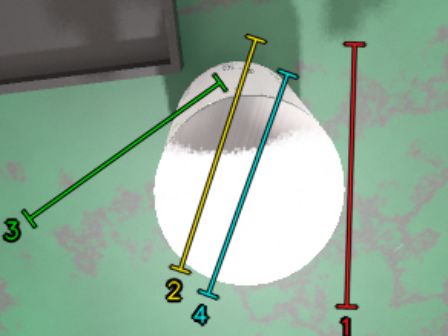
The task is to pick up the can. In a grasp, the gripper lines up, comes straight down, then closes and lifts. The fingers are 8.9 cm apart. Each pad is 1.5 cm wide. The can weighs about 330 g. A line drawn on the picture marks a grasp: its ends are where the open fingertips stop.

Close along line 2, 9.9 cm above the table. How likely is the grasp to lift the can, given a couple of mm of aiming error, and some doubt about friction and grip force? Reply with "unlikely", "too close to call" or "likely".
likely
